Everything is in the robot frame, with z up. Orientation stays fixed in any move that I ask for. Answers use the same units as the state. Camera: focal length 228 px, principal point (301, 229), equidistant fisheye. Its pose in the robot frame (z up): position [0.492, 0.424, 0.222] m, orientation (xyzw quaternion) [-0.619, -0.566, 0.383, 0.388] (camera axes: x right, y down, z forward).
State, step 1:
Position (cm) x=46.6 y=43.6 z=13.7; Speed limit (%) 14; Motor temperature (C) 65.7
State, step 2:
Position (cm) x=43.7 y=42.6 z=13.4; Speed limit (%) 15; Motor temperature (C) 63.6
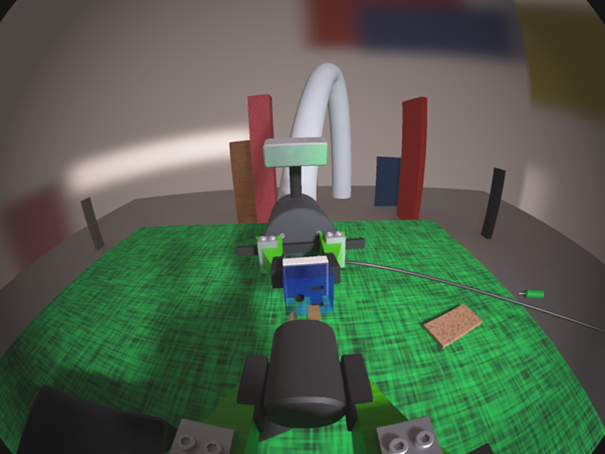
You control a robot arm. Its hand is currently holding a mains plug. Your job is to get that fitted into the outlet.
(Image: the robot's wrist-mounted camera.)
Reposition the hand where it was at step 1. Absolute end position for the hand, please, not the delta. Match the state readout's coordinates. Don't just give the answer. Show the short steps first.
Now at x=43.7 y=42.6 z=13.4
Move by x=2.9 y=1.0 z=0.3
x: 43.7 + 2.9 = 46.6
y: 42.6 + 1.0 = 43.6
z: 13.4 + 0.3 = 13.7
Final answer: x=46.6 y=43.6 z=13.7

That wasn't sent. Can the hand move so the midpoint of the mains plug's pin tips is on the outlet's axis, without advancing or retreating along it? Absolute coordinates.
x=43.7 y=43.0 z=13.5
